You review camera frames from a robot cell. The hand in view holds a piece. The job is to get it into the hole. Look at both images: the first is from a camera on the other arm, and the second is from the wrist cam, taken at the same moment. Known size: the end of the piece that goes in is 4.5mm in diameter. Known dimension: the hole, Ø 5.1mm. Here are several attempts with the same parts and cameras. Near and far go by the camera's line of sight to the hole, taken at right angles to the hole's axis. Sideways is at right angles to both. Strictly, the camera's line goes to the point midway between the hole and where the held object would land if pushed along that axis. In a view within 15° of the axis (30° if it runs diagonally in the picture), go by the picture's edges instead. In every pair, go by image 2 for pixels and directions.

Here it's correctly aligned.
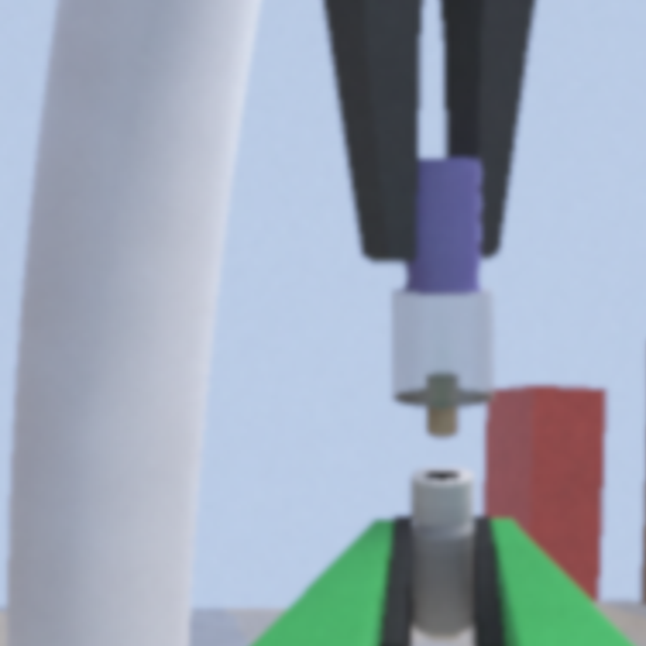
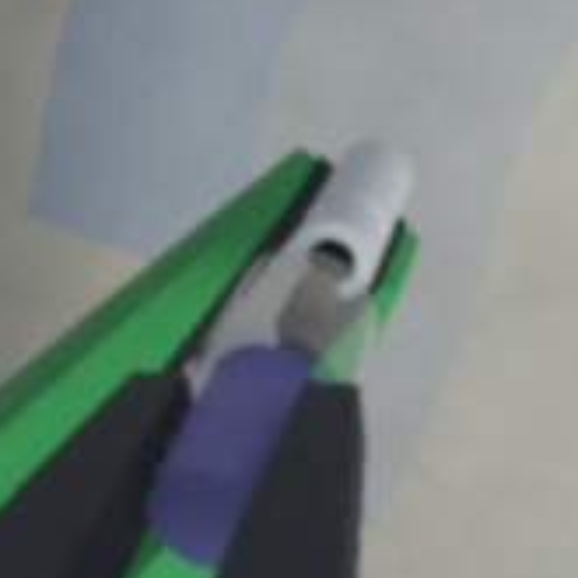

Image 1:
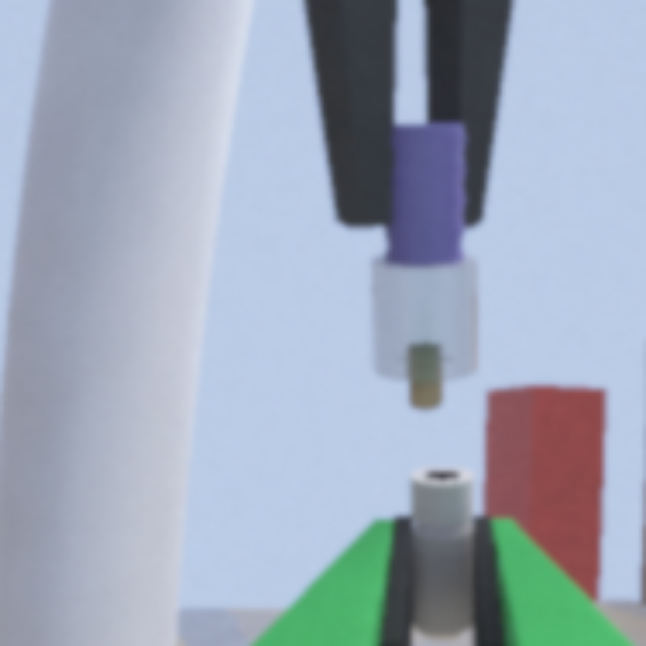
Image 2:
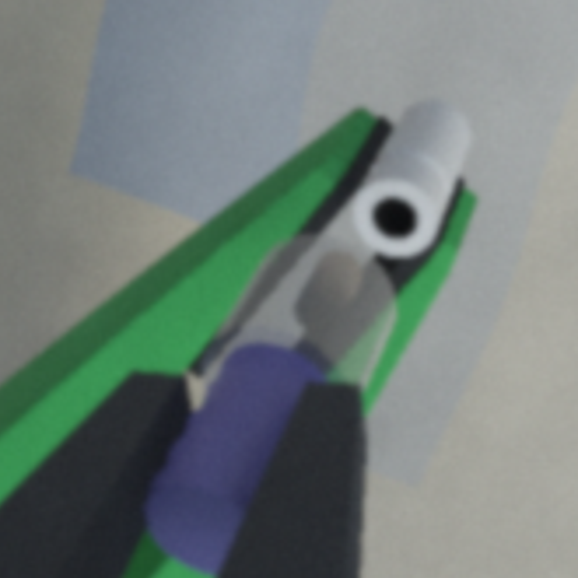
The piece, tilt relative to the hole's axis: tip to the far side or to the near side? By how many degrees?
5 degrees to the near side
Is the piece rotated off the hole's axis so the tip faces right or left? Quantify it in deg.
1 degree right
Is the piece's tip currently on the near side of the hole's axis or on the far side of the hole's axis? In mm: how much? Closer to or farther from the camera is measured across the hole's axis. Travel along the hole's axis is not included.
2 mm to the far side
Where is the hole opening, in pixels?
(395, 218)

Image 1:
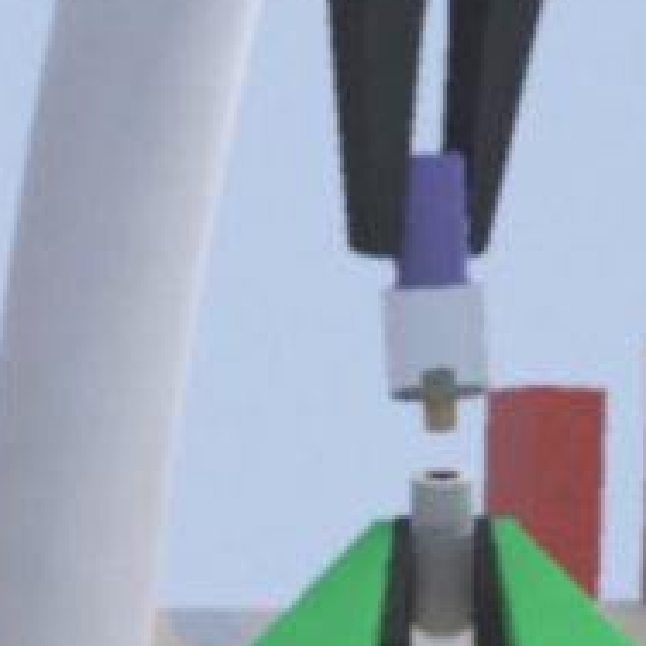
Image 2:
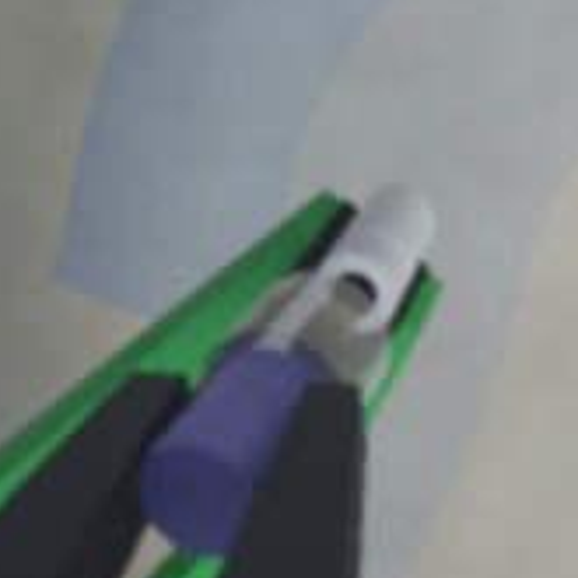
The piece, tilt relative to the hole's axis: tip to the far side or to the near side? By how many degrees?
2 degrees to the far side
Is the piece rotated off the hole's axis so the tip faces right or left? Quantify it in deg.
3 degrees right
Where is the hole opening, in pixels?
(354, 294)
